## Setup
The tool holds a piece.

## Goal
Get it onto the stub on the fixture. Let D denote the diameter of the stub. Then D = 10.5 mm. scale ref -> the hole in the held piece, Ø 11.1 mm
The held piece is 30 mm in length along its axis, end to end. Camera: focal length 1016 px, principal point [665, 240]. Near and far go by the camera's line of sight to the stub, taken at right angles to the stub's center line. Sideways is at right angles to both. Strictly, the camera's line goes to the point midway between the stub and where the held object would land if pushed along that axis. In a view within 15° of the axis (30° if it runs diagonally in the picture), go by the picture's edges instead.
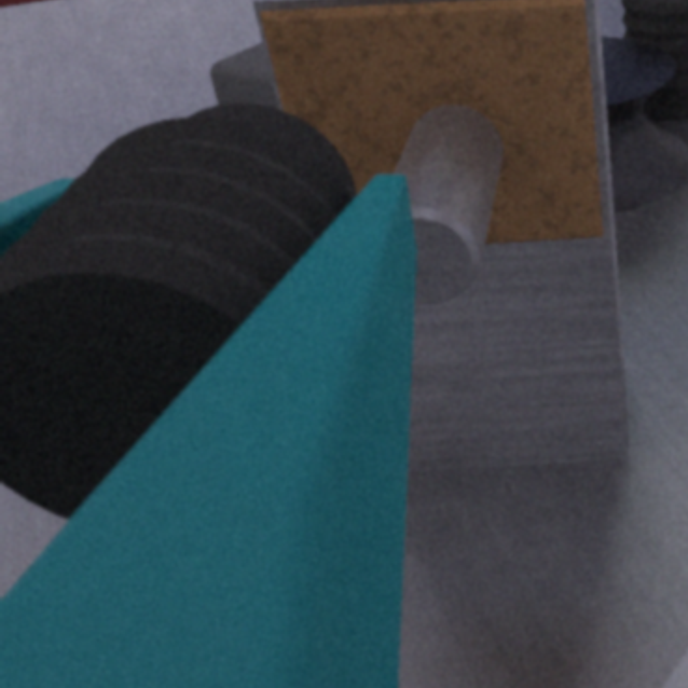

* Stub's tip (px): [422, 261]
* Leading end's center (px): [258, 192]
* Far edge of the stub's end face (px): [403, 297]
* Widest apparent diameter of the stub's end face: 100 px
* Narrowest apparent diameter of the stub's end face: 82 px
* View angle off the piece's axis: 32°
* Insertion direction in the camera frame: [-0.05, -0.50, 0.86]
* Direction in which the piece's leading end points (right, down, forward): [-0.08, -0.50, 0.86]
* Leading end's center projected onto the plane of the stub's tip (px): [261, 186]
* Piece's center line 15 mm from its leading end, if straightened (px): [198, 285]

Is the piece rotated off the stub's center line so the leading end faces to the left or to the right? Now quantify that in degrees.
1° left

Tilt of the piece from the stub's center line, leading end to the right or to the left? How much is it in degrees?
1° left

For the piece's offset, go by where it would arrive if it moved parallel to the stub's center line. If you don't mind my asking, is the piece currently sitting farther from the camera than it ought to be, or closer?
closer

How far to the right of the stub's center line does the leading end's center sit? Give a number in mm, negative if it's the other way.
-15.3

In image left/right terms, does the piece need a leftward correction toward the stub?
No
